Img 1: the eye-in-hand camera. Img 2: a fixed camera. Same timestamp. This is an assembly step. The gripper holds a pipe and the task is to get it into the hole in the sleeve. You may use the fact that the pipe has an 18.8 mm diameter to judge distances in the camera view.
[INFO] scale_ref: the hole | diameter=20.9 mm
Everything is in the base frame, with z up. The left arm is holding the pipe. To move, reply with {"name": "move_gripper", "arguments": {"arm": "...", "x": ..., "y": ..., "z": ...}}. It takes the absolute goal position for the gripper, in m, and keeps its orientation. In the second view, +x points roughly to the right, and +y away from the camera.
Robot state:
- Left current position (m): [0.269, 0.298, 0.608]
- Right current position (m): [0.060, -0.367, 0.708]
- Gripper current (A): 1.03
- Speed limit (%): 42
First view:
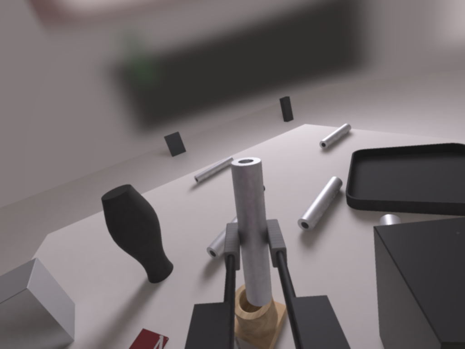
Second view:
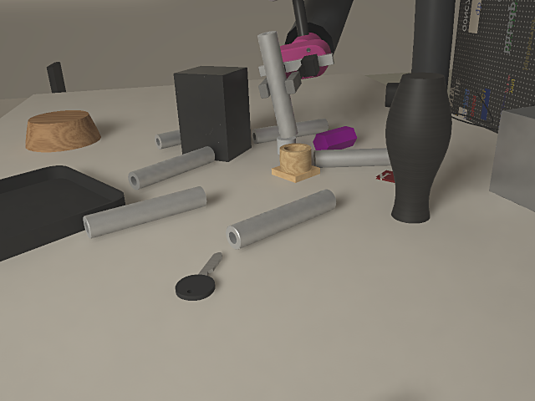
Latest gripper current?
1.03 A
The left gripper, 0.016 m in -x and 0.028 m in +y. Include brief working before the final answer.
Now at [0.269, 0.298, 0.608]
Move by [-0.016, 0.028, 0.000]
x: 0.269 - 0.016 = 0.253
y: 0.298 + 0.028 = 0.326
z: 0.608 + 0.000 = 0.608
Final answer: {"name": "move_gripper", "arguments": {"arm": "left", "x": 0.253, "y": 0.326, "z": 0.608}}
